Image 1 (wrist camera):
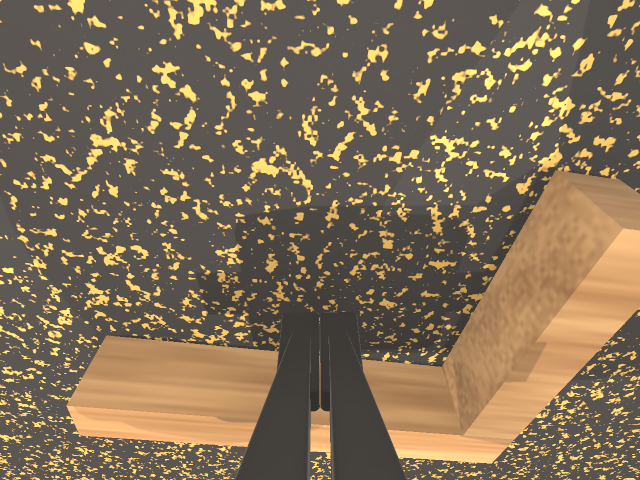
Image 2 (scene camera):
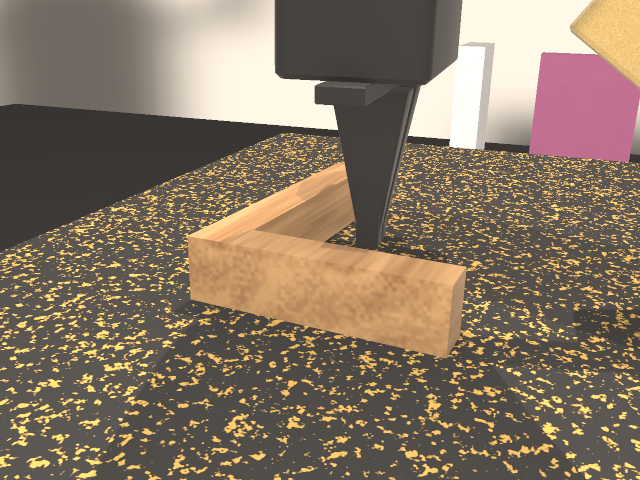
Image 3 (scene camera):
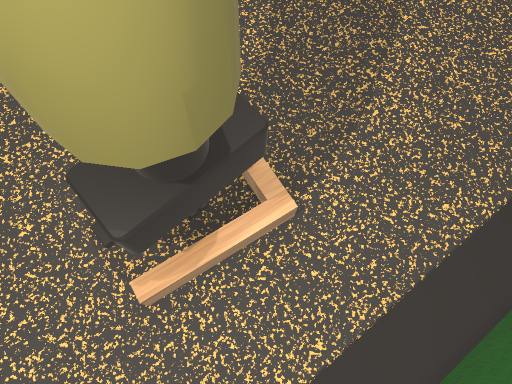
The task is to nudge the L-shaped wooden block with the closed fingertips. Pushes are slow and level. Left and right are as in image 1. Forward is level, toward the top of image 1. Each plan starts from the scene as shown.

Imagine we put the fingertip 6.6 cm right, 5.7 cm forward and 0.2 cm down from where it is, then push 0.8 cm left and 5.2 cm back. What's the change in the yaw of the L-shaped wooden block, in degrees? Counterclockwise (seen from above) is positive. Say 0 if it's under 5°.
-14

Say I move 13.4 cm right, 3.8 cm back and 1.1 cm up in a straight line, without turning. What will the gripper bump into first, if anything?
The L-shaped wooden block

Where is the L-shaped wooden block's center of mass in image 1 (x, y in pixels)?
[376, 375]

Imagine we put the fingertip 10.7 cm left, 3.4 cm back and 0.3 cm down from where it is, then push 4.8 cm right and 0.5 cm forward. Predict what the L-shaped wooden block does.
It slides along with almost no turn.

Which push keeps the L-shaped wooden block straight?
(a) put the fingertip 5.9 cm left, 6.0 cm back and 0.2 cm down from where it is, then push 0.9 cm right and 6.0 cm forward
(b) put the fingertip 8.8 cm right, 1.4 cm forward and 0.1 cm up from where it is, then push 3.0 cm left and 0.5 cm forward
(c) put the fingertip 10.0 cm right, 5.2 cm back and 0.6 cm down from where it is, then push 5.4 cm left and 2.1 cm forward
(c)

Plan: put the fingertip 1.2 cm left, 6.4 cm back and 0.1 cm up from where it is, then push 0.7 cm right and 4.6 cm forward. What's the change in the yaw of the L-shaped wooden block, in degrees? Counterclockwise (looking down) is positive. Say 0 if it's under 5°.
-17
